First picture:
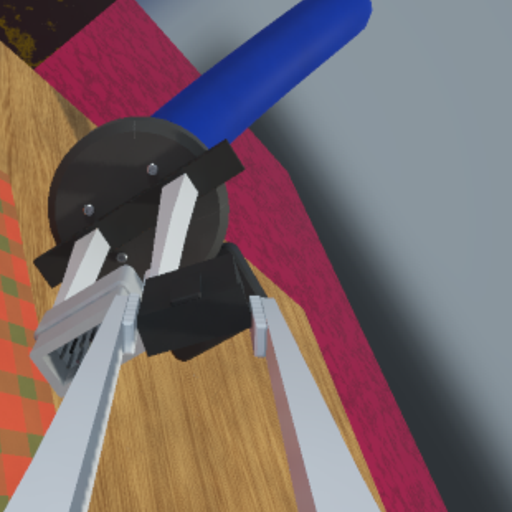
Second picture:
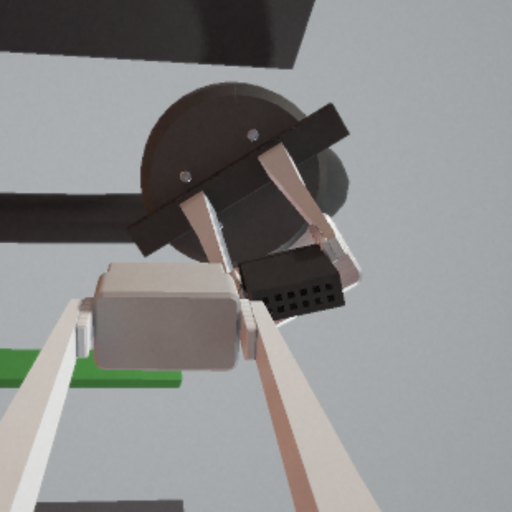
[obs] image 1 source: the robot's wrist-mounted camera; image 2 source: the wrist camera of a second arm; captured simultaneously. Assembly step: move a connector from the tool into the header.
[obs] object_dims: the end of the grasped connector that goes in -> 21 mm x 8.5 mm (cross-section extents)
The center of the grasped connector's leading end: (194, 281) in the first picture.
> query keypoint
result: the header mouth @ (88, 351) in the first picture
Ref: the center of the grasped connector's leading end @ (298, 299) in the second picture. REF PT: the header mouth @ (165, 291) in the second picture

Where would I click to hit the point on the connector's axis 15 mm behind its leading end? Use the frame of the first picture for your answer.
(193, 306)

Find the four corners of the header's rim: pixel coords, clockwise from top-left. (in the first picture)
(41, 357), (114, 314), (135, 345), (63, 386)

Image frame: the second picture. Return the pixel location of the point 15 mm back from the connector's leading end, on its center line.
(286, 278)

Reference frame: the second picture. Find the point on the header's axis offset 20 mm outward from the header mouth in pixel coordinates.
(164, 264)

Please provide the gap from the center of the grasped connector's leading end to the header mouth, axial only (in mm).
0.2

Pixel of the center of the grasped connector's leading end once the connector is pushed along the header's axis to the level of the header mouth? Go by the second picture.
(298, 299)

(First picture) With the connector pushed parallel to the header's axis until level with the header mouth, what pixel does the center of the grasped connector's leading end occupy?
(194, 281)

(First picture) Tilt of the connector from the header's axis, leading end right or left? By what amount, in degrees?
0°

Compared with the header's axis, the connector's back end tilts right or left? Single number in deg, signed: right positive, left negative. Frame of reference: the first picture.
0

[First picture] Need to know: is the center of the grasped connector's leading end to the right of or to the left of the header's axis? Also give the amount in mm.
21.4 mm right

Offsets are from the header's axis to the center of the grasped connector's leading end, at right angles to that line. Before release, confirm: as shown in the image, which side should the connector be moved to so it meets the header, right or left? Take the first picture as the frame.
Left

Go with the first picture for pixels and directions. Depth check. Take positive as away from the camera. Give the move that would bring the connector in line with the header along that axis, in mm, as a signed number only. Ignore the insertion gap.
+23.1

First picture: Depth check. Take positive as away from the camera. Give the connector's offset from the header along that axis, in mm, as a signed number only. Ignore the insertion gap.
-23.1

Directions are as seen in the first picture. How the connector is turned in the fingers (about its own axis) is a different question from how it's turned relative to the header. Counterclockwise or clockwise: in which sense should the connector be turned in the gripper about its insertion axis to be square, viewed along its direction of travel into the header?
Clockwise

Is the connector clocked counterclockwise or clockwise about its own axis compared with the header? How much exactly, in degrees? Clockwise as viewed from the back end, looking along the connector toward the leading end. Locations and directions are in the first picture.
14° clockwise

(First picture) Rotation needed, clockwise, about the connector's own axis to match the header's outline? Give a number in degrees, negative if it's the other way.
-14

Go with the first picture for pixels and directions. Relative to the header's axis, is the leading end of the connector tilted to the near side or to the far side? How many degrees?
0°

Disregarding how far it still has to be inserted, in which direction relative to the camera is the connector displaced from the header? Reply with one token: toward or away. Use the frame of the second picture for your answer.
away
